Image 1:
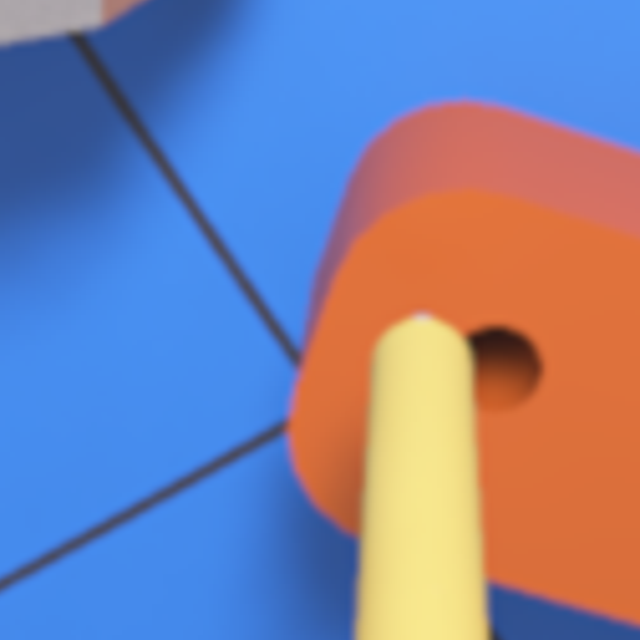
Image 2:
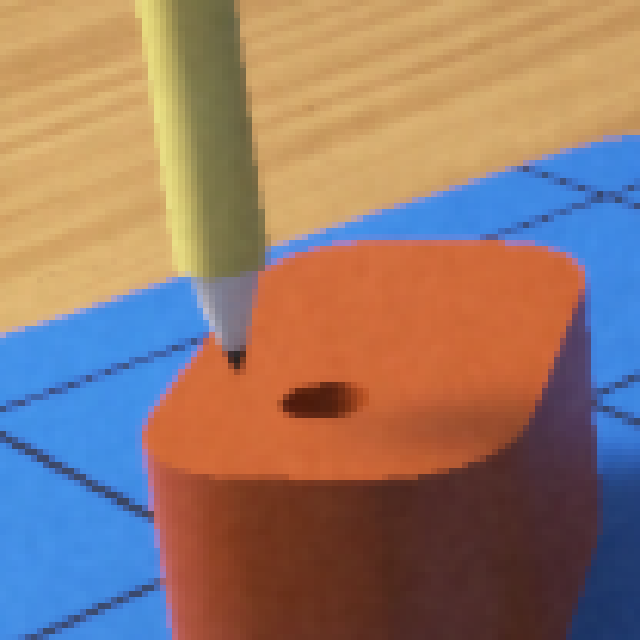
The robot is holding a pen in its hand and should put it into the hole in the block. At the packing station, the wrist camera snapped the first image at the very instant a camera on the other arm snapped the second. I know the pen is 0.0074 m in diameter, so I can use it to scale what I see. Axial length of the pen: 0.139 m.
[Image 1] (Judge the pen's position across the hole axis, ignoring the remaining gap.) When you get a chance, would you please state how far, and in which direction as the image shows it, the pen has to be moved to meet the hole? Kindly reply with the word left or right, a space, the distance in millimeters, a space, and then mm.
right 5.8 mm

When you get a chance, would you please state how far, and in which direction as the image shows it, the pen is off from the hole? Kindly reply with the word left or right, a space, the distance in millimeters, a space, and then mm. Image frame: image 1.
left 5.8 mm

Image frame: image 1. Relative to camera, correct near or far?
Far

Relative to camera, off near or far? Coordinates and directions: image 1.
Near

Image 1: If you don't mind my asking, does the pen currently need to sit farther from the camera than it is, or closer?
farther
